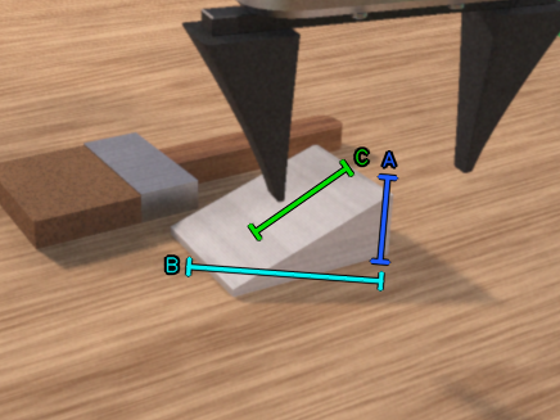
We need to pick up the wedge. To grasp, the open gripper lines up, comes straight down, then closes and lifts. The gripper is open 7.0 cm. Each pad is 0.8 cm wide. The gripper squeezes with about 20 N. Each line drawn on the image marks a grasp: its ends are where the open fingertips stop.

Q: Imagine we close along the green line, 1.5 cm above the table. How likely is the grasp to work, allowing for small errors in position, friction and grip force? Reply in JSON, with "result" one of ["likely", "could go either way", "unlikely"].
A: {"result": "unlikely"}
